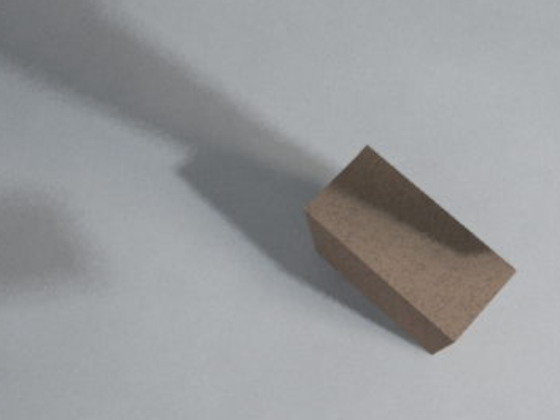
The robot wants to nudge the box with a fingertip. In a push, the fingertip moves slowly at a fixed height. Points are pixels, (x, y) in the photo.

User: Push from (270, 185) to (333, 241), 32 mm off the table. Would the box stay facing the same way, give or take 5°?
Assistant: No
